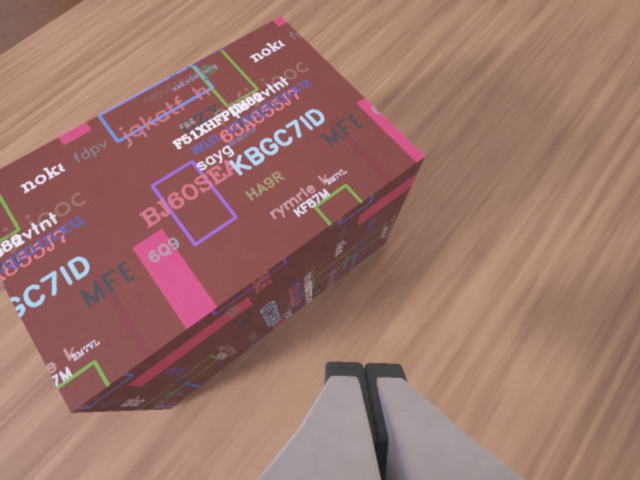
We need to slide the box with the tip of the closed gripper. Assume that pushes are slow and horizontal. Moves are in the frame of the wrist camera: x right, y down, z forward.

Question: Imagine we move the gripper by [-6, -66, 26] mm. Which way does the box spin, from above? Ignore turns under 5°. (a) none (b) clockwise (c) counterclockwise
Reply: c

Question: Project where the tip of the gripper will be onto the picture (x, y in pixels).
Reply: [333, 147]

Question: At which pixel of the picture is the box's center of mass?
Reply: [222, 224]

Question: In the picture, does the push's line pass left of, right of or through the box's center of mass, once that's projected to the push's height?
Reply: Right of it
